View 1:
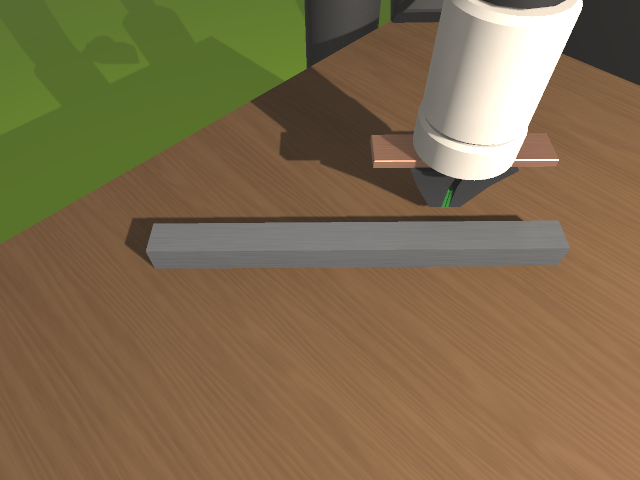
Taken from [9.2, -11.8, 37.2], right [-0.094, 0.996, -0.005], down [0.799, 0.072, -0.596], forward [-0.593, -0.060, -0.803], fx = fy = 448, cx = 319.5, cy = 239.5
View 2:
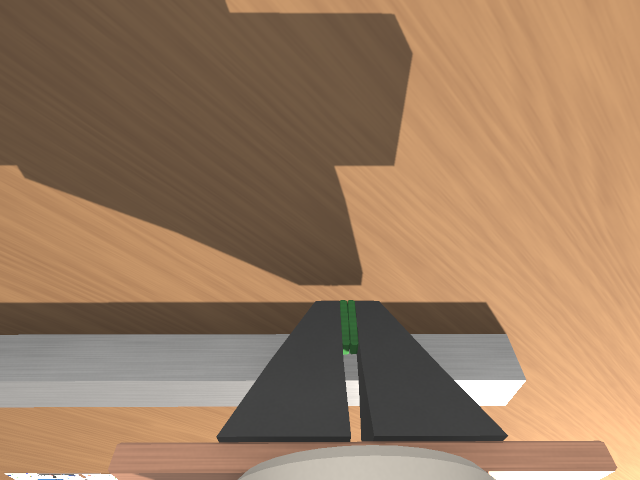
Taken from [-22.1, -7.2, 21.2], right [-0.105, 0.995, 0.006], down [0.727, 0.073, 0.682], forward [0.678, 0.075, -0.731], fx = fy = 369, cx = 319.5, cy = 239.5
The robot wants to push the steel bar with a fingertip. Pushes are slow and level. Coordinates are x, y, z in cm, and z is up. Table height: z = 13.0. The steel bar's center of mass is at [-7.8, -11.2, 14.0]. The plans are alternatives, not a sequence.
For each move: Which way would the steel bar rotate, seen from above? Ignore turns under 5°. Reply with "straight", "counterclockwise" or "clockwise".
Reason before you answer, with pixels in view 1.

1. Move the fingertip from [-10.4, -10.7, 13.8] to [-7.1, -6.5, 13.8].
Center of mass: [356, 244]
Path: [364, 215] to [430, 260]
Looking along the push, its line passes 2.4 cm left of the center of mass.
Pushing on the left turns it clockwise.
Answer: clockwise

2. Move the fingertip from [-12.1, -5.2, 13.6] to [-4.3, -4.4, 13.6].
Center of mass: [356, 244]
Path: [443, 204] to [466, 303]
Looking along the push, its line passes 6.3 cm left of the center of mass.
Pushing on the left turns it clockwise.
Answer: clockwise

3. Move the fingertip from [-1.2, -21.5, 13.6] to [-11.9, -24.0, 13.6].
Center of mass: [356, 244]
Path: [169, 328] to [180, 189]
Looking along the push, its line passes 11.6 cm left of the center of mass.
Pushing on the left turns it clockwise.
Answer: clockwise

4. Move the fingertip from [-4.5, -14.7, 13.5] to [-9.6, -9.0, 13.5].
Center of mass: [356, 244]
Path: [294, 287] to [389, 228]
The line of the push goes through the center of mass.
That leaves almost no lever to turn it.
Answer: straight

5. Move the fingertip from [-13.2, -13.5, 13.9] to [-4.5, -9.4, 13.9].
Center of mass: [356, 244]
Path: [326, 181] to [382, 292]
Looking along the push, its line passes 0.2 cm left of the center of mass.
That leaves almost no lever to turn it.
Answer: straight

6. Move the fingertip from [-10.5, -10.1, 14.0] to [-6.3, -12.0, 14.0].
Center of mass: [356, 244]
Path: [373, 213] to [341, 262]
Looking along the push, its line passes 0.2 cm right of the center of mass.
That leaves almost no lever to turn it.
Answer: straight
